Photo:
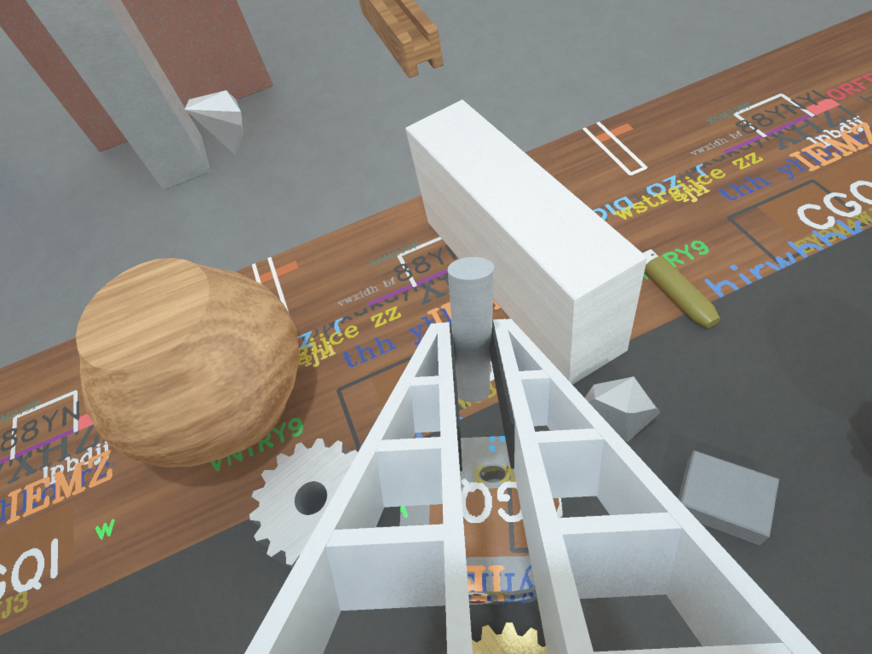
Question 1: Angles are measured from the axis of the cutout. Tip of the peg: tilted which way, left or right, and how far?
5° to the left
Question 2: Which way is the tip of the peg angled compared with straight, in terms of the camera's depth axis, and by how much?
Away from the camera, 3°
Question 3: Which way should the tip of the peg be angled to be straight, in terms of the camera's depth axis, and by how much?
Toward the camera, 3°
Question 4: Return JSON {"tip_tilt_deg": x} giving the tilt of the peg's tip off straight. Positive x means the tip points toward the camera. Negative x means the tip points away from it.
{"tip_tilt_deg": -3}
